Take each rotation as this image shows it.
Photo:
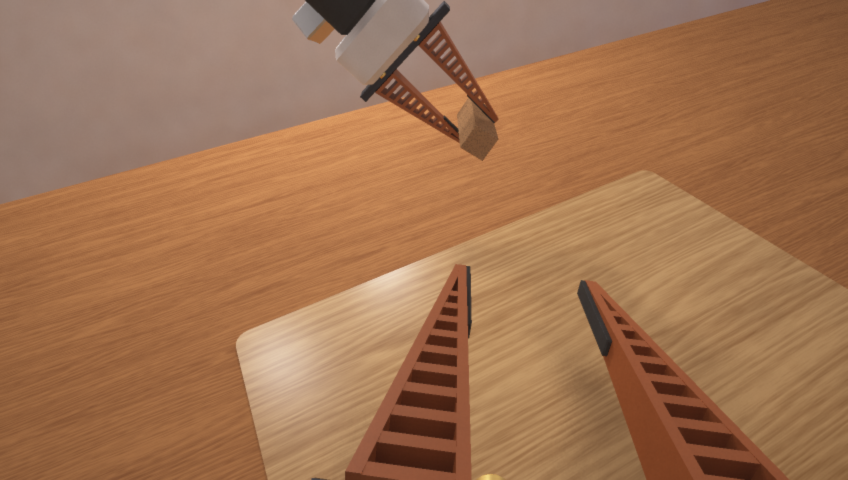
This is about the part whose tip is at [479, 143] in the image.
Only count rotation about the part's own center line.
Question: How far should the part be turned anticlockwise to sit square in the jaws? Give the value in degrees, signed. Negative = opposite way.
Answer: -13

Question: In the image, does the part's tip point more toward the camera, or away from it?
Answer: toward

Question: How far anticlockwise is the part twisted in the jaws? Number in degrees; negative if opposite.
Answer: +13
